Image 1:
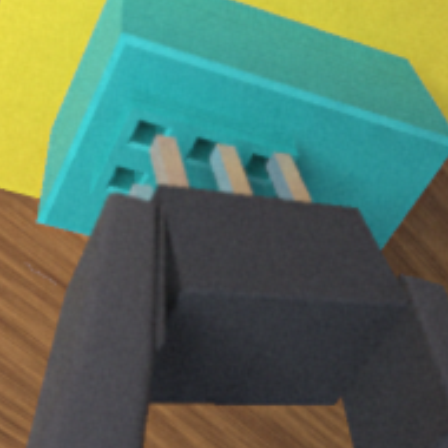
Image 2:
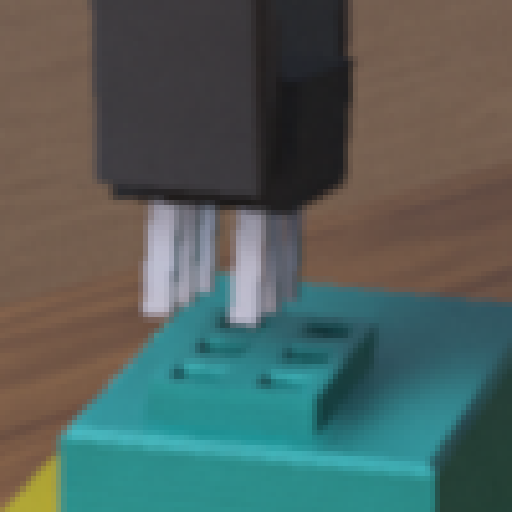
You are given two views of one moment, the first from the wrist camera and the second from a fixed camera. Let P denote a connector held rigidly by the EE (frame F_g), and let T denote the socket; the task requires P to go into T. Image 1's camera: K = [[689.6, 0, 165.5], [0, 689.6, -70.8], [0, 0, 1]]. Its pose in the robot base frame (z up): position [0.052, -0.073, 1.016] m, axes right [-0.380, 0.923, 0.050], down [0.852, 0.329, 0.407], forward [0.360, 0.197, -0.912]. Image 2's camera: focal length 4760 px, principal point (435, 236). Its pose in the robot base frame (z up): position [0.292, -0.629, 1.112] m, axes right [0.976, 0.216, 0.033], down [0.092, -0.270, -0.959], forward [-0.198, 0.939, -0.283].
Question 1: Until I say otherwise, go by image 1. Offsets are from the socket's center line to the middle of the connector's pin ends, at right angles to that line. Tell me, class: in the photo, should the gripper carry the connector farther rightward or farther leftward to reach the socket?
It should carry it farther leftward.
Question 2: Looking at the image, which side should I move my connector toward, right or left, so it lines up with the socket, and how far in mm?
Left, 3 mm
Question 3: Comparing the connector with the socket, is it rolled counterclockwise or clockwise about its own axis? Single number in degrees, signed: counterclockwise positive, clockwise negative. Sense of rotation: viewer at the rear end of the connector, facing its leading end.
2
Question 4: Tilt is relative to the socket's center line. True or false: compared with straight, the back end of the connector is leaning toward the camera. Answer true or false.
false
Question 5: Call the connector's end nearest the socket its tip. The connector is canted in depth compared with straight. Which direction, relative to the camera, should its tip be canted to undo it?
Away from the camera
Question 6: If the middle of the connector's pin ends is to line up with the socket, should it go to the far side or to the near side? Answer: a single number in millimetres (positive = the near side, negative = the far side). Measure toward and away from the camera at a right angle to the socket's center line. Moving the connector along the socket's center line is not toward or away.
-5
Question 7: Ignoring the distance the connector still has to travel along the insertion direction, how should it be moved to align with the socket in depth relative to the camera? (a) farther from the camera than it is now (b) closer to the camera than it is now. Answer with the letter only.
a
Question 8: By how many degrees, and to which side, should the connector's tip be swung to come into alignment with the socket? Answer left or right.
8 degrees, right
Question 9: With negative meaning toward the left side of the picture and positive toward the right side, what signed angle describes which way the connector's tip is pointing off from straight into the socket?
-8°
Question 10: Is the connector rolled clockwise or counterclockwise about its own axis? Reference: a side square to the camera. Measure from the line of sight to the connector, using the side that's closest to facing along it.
Clockwise
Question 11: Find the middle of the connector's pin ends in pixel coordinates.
(209, 175)
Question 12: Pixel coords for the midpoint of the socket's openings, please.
(193, 176)
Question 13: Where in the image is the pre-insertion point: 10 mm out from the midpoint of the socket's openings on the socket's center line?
(198, 215)
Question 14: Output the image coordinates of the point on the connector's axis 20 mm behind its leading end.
(240, 270)
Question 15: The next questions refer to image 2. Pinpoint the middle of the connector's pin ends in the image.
(222, 305)
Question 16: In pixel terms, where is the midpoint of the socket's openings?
(264, 350)
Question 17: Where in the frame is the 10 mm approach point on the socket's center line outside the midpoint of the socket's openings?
(265, 281)
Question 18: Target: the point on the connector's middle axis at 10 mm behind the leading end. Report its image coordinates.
(227, 233)
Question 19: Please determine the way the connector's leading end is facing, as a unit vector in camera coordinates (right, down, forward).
[-0.07, 0.99, 0.13]
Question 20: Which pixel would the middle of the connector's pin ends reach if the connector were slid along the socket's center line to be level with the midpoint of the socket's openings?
(221, 346)
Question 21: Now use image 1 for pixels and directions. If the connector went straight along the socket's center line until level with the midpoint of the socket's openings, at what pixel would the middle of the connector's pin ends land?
(206, 153)
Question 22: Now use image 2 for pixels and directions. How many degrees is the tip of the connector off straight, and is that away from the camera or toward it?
9°, toward the camera
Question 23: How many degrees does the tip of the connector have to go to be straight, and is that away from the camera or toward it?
9°, away from the camera
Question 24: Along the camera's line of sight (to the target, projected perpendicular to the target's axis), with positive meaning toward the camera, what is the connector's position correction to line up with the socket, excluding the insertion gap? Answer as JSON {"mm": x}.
{"mm": 2}
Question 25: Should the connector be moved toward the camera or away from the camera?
toward the camera
